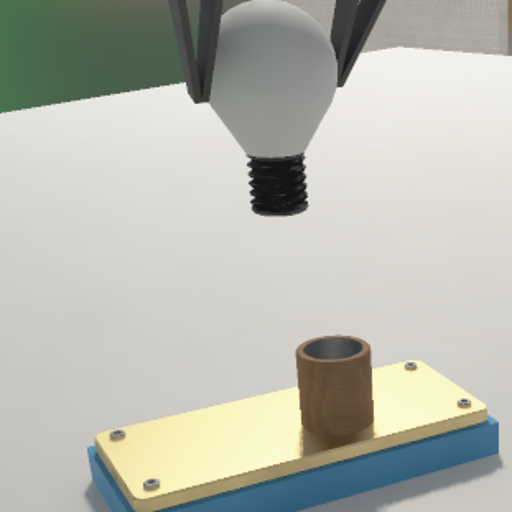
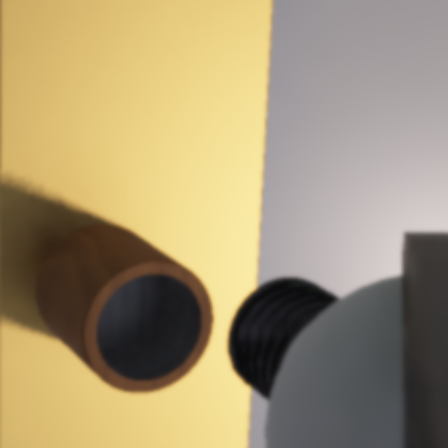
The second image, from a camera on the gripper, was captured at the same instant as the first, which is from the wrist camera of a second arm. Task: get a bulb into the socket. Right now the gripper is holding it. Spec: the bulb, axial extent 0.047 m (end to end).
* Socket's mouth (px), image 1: [333, 348]
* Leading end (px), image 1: [280, 209]
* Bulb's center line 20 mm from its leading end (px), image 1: [273, 124]
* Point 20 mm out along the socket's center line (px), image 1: [328, 274]
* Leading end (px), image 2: [281, 333]
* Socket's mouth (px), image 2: [150, 327]
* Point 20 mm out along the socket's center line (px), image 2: [209, 375]
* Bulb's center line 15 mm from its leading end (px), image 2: [344, 377]
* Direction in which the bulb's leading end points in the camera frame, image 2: [-0.46, -0.28, 0.84]
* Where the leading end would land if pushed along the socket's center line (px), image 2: [153, 247]
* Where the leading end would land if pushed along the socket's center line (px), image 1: [292, 357]

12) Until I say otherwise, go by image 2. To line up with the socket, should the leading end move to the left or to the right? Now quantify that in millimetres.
0.9 mm left

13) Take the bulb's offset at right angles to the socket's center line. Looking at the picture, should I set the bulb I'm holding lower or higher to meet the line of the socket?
lower

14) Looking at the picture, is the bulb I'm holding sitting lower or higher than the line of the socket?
higher

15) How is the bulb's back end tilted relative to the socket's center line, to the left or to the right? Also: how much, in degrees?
1 degree left

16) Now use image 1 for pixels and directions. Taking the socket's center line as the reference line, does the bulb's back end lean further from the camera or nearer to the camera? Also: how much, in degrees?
1 degree nearer
